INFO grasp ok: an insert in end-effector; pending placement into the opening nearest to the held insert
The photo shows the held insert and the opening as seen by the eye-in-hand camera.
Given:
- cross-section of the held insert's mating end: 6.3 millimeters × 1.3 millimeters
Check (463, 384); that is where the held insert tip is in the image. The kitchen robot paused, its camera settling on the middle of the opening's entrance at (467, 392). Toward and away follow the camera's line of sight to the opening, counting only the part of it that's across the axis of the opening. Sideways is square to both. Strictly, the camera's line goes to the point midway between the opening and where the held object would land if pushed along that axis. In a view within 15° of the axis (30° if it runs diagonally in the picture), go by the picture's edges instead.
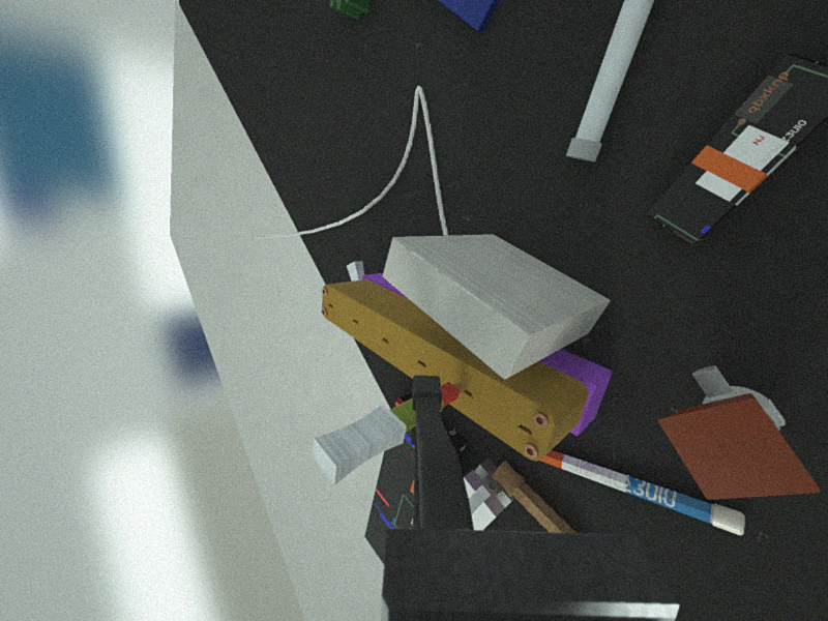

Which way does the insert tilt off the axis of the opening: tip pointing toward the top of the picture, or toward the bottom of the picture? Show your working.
Tip at (463, 384)
50 mm back along its center line: (390, 424)
If it were straight, that would be at (389, 421)
The difference has a component of 3.7 px toward the bottom of the picture
At about 2.49 px/mm, that's 3.7 / 2.49 = 1.5 mm
Its back end leans asin(1.5 / 50) = 2° that way, so its tip points toward the top of the picture
Answer: Up
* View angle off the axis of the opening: 44°
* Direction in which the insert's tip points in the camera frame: [0.71, -0.19, 0.68]
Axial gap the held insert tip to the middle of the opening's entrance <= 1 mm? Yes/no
Yes
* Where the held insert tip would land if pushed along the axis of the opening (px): (464, 384)
